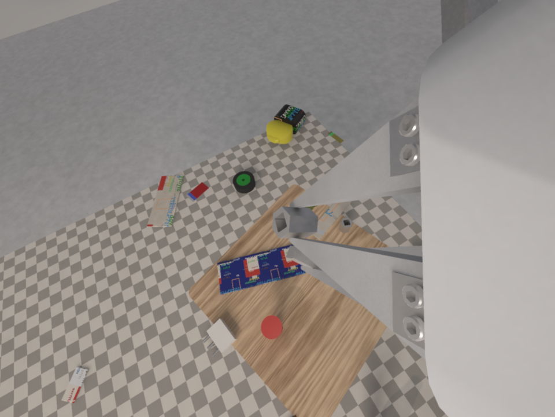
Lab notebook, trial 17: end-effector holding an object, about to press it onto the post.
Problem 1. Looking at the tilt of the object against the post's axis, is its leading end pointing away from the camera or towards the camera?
away
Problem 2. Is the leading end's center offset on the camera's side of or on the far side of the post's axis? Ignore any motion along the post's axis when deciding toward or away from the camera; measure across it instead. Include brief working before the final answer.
Leading end at [308, 222], post at [291, 251]
Gap along the axis ≈ 6.0 mm
Pushed straight on, it lands at [314, 226]
Its miss has a component of 8.9 px towards the camera
Scale that way ≈ 0.77 px/mm
Offset = 8.9 / 0.77 = 11.6 mm
Answer: camera's side
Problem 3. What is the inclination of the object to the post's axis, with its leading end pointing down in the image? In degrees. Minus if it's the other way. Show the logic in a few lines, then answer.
Leading end at [308, 222]
20 mm back along its center line: [285, 222]
If it were straight, that would be at [286, 209]
The difference has a component of 11.8 px down in the image
At about 1.55 px/mm, that's 11.8 / 1.55 = 7.6 mm
Its rear end leans asin(7.6 / 20) = 22° that way, so its leading end points up in the image
Answer: -22
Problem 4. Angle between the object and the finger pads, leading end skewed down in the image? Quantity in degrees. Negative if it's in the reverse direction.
0
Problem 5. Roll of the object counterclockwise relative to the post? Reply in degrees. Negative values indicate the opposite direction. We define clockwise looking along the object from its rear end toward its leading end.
23
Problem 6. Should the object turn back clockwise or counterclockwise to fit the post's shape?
clockwise
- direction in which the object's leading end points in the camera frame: [0.80, 0.04, 0.59]
